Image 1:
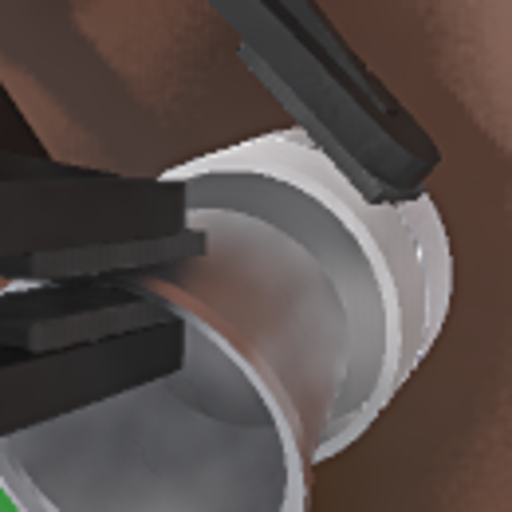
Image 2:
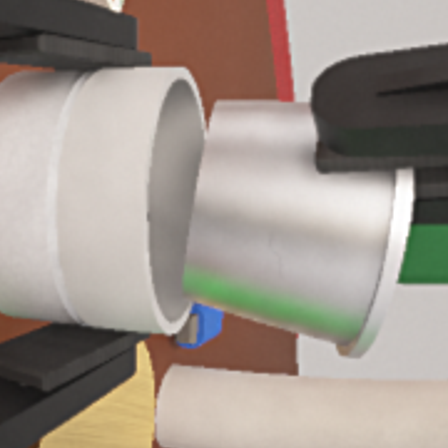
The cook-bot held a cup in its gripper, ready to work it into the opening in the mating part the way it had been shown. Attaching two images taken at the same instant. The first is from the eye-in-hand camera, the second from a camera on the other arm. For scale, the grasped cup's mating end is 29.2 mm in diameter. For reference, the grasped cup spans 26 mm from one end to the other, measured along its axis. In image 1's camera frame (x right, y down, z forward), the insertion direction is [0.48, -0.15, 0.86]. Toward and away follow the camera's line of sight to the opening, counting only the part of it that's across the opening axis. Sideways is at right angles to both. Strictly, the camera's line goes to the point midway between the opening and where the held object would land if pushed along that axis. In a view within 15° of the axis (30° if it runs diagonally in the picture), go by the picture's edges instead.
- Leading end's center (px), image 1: (231, 325)
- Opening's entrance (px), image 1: (241, 319)
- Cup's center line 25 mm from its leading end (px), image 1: (124, 443)
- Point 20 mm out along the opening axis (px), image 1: (160, 375)
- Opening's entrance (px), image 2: (182, 200)
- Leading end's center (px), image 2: (202, 199)
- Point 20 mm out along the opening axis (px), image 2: (319, 203)
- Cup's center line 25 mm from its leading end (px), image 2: (370, 226)
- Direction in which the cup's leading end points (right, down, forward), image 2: [-0.97, -0.15, 0.20]
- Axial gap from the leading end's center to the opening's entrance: 3.0 mm
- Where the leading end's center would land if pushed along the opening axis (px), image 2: (182, 199)
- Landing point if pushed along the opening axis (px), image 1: (241, 317)
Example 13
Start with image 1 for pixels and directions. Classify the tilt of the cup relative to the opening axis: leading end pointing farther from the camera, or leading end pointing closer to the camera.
Closer
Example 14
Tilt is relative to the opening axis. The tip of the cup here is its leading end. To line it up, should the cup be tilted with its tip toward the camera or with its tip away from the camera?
Tilt it 7° with its tip away from the camera.
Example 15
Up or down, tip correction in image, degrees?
Down 8°
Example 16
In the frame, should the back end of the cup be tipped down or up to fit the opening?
up
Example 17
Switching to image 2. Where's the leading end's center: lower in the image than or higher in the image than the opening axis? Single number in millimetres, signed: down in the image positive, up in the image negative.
-0.2
